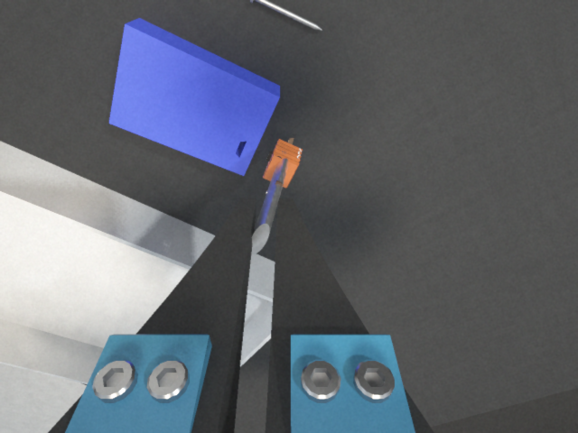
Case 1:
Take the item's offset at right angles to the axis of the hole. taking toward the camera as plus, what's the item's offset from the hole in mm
+7 mm
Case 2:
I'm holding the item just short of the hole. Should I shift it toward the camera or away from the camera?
I should shift it away from the camera.
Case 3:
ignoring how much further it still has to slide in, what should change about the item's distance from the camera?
make it farther
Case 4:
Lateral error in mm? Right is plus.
20 mm
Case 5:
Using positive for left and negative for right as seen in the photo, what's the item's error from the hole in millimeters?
-20 mm
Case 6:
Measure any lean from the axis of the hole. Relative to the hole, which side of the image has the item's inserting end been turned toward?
Right
